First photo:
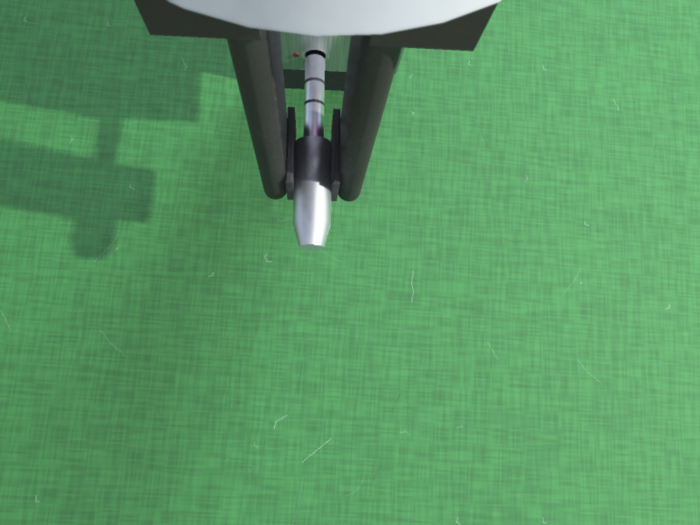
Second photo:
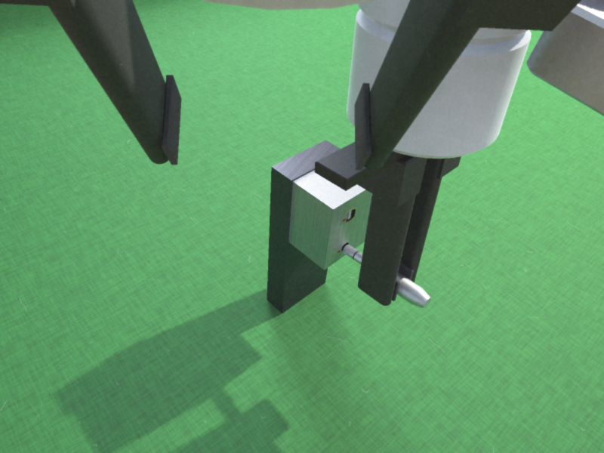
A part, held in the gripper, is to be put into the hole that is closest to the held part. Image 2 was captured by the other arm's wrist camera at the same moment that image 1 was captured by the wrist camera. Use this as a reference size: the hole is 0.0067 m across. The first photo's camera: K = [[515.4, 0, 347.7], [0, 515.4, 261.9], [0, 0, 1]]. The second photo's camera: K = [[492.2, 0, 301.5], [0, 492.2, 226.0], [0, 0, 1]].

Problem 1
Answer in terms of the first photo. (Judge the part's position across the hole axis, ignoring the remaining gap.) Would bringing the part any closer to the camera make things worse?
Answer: No
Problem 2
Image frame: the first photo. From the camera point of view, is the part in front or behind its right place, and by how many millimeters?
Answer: Behind, 1 mm
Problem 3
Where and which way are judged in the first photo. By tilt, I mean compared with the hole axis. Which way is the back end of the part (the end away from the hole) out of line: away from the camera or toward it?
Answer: Toward it
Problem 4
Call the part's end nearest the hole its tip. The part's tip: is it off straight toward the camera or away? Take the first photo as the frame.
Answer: Away, by 3°.
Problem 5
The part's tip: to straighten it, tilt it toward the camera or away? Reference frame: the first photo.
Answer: Toward, by 3°.
